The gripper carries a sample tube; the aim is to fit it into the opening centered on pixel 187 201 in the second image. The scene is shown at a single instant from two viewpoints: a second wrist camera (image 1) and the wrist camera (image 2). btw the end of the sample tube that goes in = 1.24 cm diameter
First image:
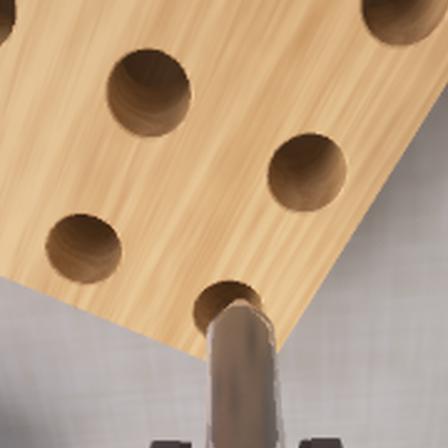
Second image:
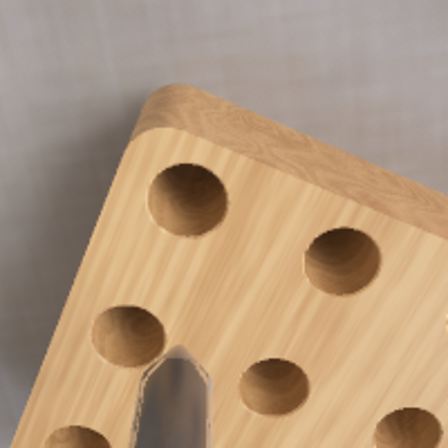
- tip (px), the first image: [239, 306]
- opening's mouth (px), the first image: [229, 313]
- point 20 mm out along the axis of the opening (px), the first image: [231, 360]
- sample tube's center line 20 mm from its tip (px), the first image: [241, 362]
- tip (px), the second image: [179, 351]
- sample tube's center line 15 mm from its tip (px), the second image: [174, 402]
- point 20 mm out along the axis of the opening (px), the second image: [180, 243]
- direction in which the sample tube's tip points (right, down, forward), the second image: [-0.05, -0.43, 0.90]
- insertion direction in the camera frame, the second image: [-0.03, -0.43, 0.90]
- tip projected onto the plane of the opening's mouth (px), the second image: [188, 277]
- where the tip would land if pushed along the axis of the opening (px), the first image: [235, 242]
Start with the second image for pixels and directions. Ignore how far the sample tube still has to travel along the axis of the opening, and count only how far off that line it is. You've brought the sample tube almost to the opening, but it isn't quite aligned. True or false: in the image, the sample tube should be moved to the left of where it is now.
True
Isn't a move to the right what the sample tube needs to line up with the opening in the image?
No
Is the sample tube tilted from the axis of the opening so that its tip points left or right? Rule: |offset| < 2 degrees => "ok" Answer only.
ok
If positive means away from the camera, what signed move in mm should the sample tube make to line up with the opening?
-17.3 mm
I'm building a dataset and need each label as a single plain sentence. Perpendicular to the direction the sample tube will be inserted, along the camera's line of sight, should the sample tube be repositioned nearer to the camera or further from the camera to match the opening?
It should be repositioned nearer to the camera.
